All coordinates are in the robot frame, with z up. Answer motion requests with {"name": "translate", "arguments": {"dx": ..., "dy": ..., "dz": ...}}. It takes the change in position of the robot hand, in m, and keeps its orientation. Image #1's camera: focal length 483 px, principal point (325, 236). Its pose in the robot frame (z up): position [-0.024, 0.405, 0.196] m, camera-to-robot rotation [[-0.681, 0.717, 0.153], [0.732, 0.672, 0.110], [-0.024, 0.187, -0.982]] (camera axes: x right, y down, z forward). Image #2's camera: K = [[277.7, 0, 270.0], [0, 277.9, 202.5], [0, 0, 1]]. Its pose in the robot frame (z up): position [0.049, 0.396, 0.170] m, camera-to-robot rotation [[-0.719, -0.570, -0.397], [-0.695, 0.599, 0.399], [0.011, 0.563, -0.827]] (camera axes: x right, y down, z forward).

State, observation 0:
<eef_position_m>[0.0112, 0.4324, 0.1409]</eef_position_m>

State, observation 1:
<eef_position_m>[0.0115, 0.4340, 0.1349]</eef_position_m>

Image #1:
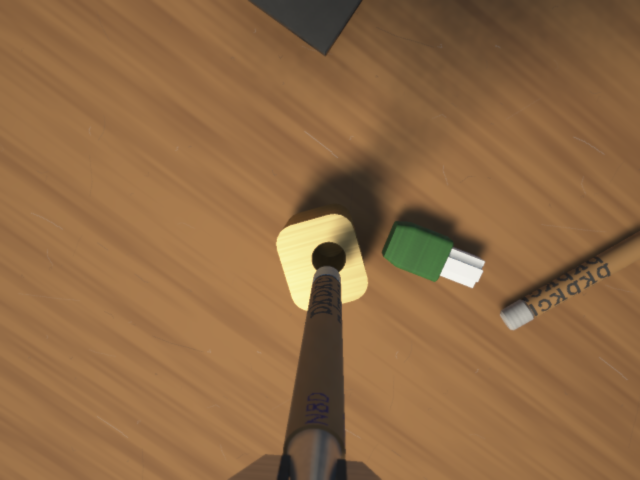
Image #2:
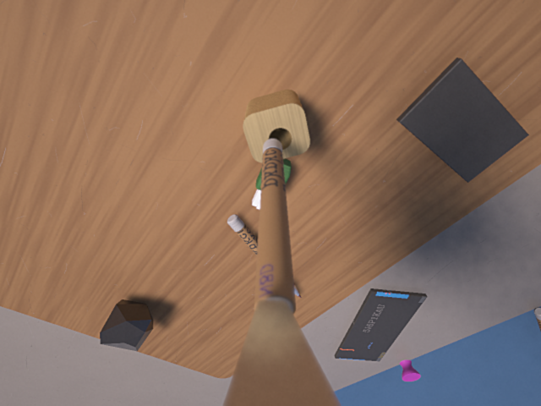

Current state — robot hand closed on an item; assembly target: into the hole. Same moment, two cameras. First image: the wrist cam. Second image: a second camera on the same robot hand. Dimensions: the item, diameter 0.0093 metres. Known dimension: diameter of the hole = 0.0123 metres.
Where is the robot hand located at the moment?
[0.0115, 0.4340, 0.1349]
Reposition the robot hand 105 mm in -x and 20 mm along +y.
{"name": "translate", "arguments": {"dx": -0.1050, "dy": 0.0200, "dz": 0.0000}}
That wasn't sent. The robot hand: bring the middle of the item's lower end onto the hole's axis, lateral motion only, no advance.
{"name": "translate", "arguments": {"dx": -0.0033, "dy": -0.0026, "dz": 0.0000}}
